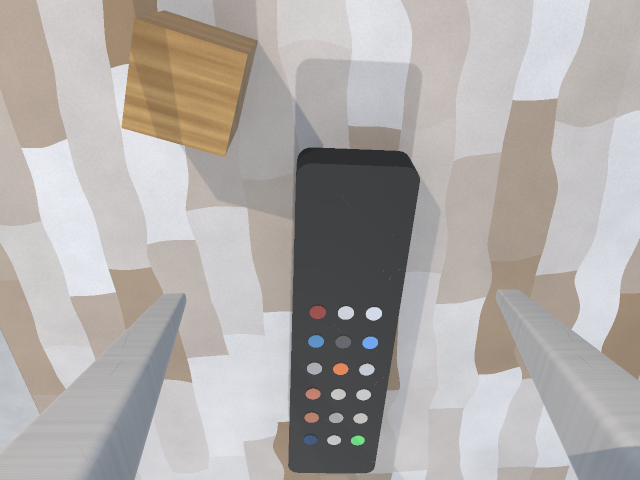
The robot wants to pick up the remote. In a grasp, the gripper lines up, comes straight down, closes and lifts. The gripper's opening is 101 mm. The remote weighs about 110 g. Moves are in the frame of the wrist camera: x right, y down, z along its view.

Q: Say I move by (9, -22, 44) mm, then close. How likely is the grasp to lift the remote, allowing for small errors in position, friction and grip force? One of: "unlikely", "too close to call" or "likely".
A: likely

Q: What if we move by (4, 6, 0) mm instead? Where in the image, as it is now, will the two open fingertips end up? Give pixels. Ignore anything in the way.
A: (198, 315) and (508, 311)
